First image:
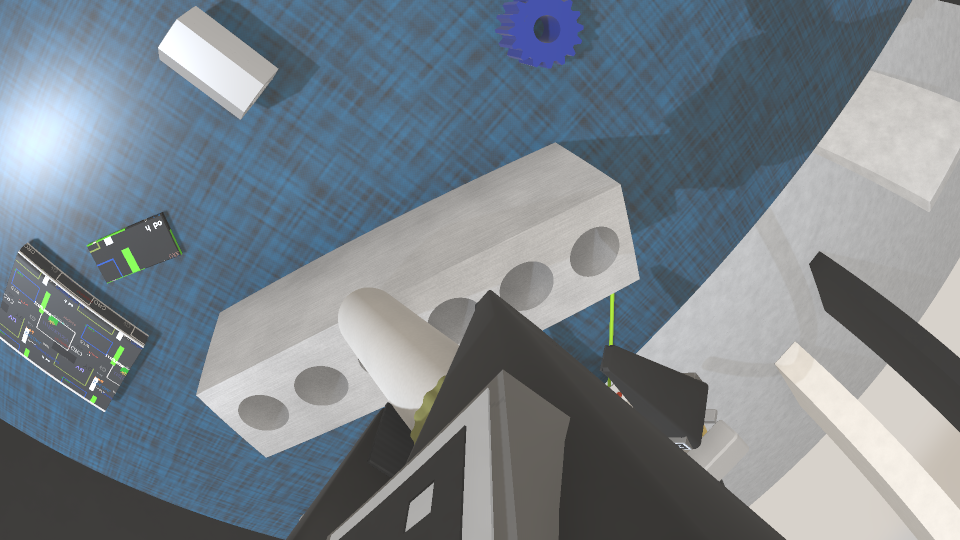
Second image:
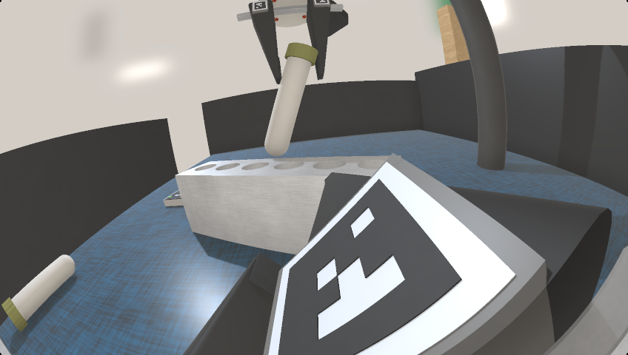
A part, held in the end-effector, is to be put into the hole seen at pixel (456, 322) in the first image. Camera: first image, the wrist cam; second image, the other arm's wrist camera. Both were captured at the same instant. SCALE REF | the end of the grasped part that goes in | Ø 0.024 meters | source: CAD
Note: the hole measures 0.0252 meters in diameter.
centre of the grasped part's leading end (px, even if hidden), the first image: [361, 311]
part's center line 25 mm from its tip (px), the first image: [379, 329]
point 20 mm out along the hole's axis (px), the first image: [467, 351]
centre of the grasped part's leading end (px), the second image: [273, 155]
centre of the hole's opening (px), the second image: [289, 165]
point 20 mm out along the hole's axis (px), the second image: [285, 141]
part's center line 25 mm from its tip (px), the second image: [279, 131]
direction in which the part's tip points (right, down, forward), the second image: [-0.26, 0.94, 0.23]
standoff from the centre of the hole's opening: 2 mm
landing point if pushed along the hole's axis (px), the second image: [274, 158]
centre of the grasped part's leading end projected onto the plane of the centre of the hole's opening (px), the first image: [361, 307]
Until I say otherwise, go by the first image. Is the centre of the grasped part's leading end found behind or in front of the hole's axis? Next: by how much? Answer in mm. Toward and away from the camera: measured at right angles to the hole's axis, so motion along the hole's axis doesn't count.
19 mm in front
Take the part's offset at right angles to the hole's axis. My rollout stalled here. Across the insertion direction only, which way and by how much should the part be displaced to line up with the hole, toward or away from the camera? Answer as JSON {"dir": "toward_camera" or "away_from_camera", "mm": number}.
{"dir": "away_from_camera", "mm": 19}
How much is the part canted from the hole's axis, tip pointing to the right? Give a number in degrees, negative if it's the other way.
-16
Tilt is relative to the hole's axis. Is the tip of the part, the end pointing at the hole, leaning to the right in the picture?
No
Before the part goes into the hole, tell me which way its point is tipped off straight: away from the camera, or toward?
Away
